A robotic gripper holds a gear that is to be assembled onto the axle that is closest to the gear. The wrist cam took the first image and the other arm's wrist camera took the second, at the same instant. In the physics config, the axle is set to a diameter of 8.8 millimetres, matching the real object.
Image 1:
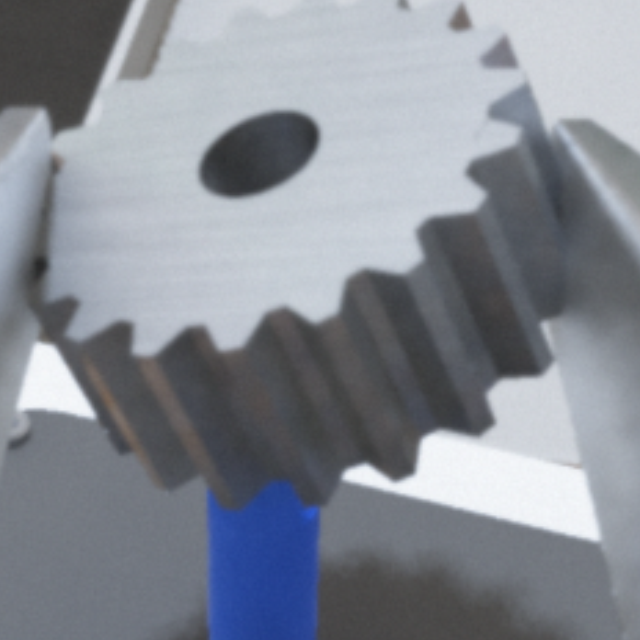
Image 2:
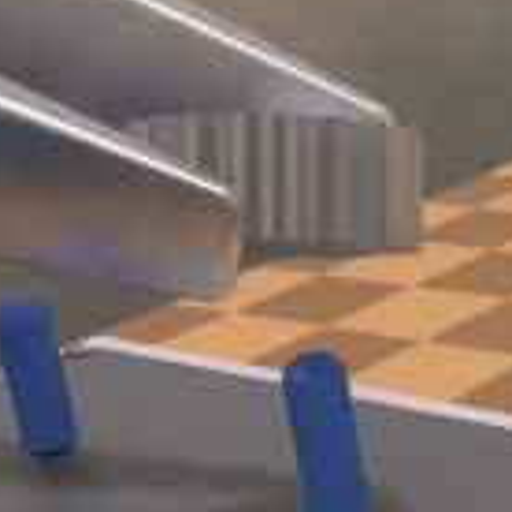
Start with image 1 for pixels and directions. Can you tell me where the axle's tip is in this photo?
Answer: (263, 479)
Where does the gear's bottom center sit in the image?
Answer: (333, 306)
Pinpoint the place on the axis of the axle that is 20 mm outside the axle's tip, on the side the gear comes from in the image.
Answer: (265, 280)
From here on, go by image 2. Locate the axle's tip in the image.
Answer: (311, 358)
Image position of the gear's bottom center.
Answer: (276, 249)
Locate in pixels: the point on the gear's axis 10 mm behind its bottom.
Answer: (276, 171)
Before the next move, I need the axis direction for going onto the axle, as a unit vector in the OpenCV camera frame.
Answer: [0.09, 0.91, 0.40]
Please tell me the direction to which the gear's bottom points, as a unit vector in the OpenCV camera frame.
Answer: [0.00, 1.00, 0.05]
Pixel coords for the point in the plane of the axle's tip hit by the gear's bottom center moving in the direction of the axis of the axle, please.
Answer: (299, 371)
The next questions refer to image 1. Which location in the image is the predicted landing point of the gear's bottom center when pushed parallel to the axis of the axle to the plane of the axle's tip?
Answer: (327, 473)
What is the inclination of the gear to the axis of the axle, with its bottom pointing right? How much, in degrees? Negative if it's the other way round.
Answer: 21
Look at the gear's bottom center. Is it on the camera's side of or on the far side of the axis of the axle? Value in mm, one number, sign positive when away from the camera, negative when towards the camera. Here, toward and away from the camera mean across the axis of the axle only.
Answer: 1.0
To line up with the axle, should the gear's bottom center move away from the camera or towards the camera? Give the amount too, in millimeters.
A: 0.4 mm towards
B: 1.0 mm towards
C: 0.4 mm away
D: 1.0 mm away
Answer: B
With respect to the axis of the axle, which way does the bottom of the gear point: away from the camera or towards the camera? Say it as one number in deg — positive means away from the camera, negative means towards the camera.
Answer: 2
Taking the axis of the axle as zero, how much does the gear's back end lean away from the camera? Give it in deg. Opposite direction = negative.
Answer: -2
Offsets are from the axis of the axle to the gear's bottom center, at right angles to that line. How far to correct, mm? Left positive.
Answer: 4.9 mm
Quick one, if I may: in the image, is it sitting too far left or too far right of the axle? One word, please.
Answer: right
